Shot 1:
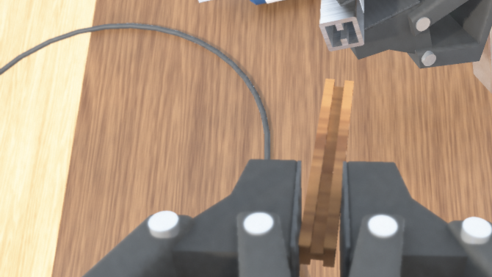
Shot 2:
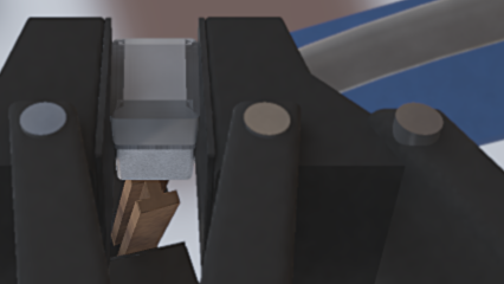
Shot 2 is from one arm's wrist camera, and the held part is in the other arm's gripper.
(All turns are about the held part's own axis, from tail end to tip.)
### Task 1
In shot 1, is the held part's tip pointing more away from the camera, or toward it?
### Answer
away
